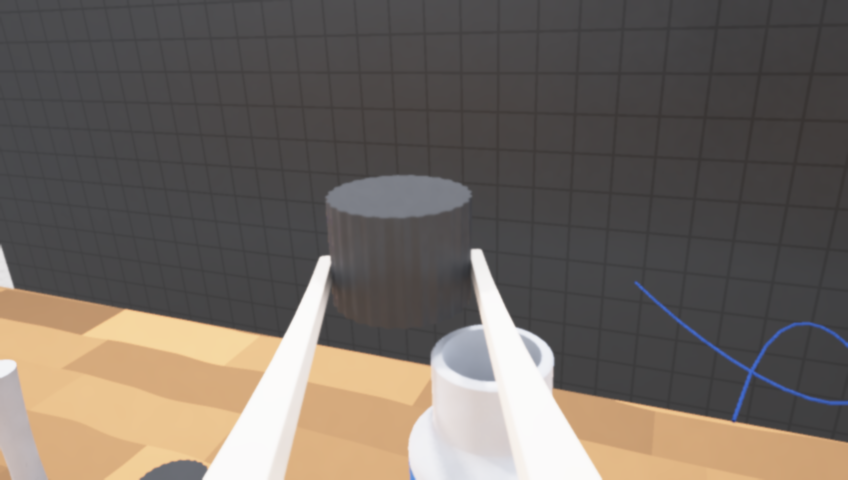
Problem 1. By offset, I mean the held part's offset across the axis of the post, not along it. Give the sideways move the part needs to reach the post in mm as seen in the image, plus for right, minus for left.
+23 mm
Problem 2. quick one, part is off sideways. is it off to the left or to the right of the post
to the left
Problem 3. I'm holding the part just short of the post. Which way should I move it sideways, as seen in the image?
Right.
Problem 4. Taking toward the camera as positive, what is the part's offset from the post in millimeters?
-17 mm
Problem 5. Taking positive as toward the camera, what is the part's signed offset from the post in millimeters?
-17 mm
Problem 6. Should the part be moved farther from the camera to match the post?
No
